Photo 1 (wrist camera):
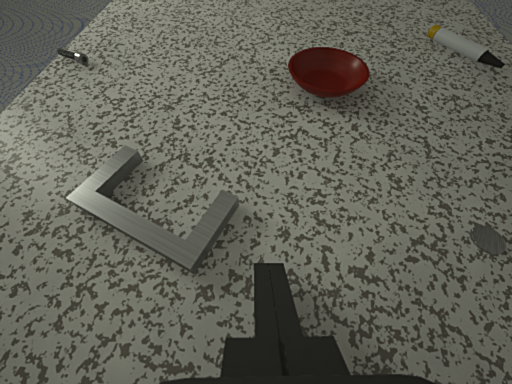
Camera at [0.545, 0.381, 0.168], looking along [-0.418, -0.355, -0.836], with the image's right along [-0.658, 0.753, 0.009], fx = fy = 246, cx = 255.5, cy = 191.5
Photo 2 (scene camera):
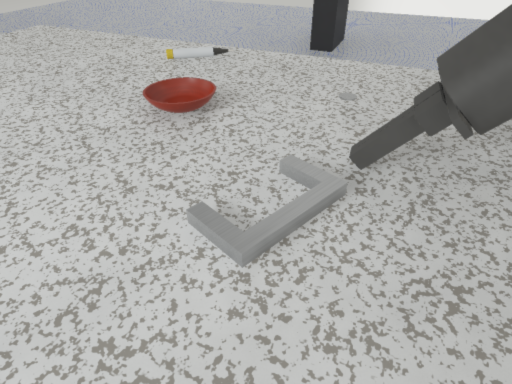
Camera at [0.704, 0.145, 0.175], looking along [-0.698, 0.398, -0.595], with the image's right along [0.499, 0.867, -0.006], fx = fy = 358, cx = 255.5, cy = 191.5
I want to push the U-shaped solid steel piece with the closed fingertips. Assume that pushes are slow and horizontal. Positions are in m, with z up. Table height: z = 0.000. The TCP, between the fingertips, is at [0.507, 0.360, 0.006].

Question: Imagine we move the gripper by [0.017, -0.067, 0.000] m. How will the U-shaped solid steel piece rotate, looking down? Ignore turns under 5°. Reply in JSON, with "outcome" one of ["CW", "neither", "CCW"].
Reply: {"outcome": "neither"}

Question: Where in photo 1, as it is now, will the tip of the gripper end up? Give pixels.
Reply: [180, 229]

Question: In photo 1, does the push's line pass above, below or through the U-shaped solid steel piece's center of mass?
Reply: Through it
